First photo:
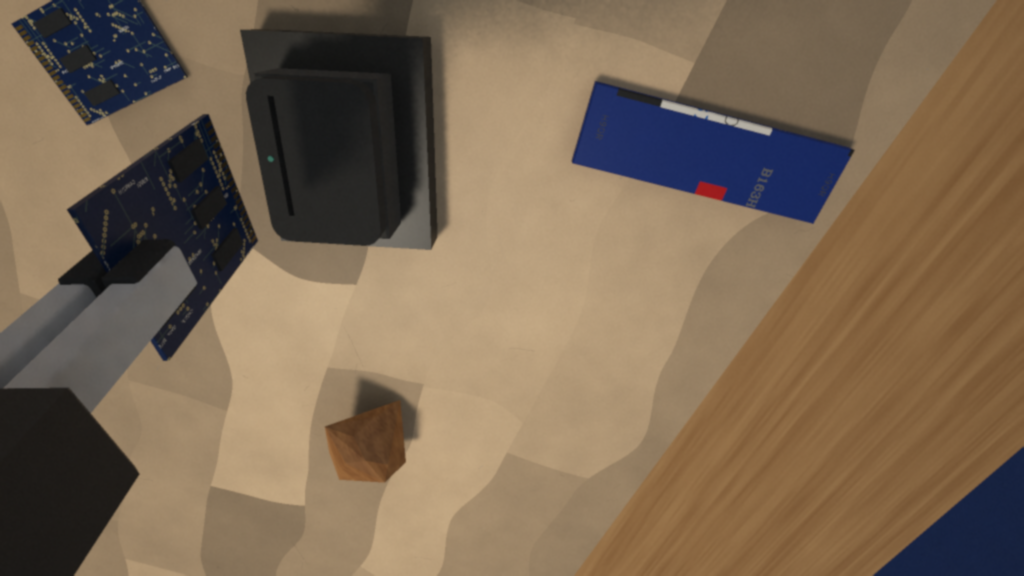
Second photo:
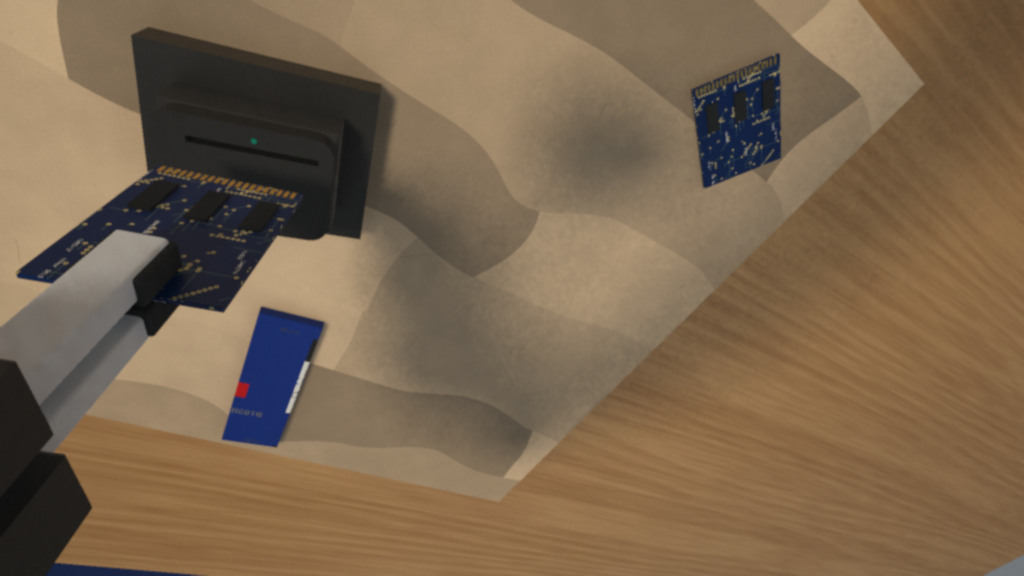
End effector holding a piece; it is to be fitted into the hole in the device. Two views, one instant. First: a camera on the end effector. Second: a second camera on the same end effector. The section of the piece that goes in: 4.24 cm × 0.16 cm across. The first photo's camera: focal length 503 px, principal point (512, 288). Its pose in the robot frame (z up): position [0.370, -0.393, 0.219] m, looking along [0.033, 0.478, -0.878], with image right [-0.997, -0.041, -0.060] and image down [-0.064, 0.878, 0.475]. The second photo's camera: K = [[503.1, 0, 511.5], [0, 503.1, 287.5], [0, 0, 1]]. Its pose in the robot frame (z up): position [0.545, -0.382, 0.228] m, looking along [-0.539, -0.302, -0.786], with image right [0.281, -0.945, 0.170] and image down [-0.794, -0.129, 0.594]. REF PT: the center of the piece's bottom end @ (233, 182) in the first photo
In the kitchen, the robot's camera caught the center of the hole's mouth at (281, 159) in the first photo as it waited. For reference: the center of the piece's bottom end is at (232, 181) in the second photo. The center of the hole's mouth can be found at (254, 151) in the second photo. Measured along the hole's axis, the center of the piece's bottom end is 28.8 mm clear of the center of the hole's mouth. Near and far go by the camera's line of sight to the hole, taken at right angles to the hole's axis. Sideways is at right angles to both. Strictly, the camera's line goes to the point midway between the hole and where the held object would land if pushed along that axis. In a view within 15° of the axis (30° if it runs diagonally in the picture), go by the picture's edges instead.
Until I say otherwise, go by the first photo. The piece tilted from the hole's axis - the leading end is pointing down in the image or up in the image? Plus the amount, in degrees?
up, 9.9°
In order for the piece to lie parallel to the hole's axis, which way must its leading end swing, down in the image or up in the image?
down
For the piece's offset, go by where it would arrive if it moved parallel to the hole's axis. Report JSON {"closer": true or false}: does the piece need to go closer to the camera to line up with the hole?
{"closer": true}
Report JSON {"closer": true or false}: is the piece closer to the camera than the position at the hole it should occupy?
{"closer": false}
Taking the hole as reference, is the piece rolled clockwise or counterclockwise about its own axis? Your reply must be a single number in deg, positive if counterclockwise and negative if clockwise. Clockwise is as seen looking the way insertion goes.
3.2
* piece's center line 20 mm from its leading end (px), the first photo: (201, 214)
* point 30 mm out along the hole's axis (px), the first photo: (236, 183)
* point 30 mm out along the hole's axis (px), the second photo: (231, 188)
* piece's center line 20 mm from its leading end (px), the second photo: (200, 214)
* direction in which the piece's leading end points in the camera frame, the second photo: [0.00, -0.61, 0.79]
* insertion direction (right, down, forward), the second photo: [-0.17, -0.59, 0.79]
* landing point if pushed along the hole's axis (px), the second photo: (254, 146)
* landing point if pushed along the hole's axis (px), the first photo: (277, 159)
